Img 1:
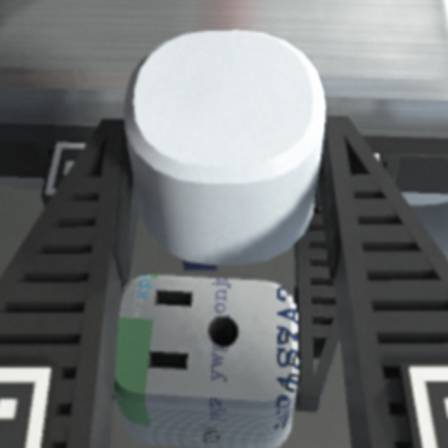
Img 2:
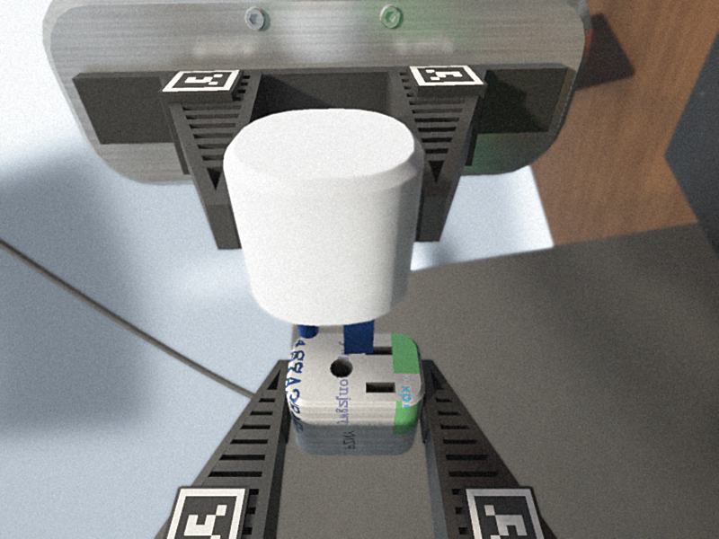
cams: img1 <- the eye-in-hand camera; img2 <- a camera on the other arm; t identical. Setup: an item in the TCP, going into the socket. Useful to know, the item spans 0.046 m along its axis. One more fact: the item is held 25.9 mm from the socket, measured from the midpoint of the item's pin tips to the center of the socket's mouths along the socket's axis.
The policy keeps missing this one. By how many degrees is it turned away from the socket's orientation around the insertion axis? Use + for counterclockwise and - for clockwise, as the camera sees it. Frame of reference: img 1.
4°

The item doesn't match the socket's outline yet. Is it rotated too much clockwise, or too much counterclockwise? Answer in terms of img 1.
It's rotated too much counterclockwise.

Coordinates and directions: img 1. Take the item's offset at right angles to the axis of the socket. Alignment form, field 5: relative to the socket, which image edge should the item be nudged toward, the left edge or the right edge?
Left edge

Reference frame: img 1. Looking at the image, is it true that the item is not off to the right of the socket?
No

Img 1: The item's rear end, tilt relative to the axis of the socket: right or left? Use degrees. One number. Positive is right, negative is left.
0

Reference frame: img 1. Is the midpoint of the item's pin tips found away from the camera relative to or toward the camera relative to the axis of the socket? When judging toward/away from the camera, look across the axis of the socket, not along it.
Away
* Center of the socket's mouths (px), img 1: [195, 329]
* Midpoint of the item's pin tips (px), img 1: [227, 235]
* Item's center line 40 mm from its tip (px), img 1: [224, 115]
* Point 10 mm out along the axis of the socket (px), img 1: [193, 310]
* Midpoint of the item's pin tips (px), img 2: [334, 330]
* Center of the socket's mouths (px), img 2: [361, 368]
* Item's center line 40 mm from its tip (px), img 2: [326, 172]
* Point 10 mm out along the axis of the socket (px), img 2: [362, 346]
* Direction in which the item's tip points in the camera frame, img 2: [0.00, 0.74, 0.67]
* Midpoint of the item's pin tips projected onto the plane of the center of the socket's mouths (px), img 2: [337, 393]
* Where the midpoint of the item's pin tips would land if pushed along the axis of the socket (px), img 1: [228, 292]
